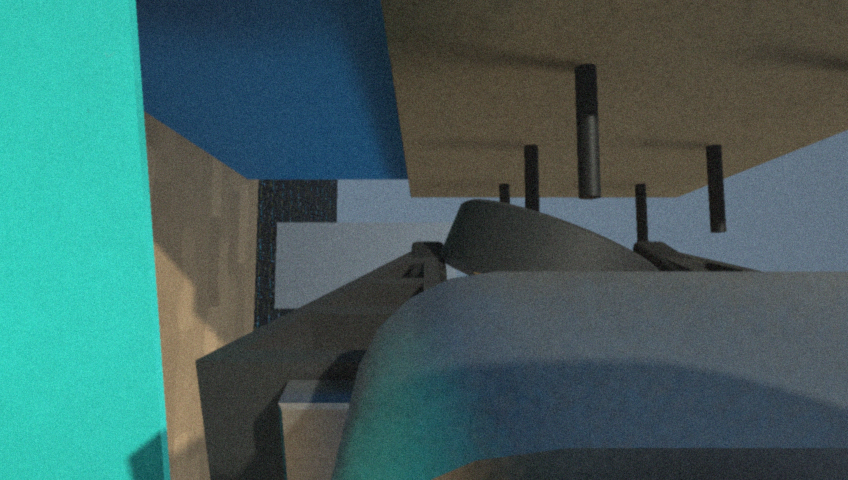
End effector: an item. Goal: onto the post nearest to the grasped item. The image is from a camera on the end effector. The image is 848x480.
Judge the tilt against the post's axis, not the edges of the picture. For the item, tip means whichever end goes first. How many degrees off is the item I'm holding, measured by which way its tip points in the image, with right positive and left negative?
22°
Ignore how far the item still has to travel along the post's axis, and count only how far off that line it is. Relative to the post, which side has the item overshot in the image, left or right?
Left
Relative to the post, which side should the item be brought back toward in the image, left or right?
Right
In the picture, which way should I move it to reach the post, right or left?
right
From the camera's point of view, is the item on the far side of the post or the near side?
The near side
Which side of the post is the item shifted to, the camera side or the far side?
The camera side, 3 mm.
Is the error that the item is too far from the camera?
No
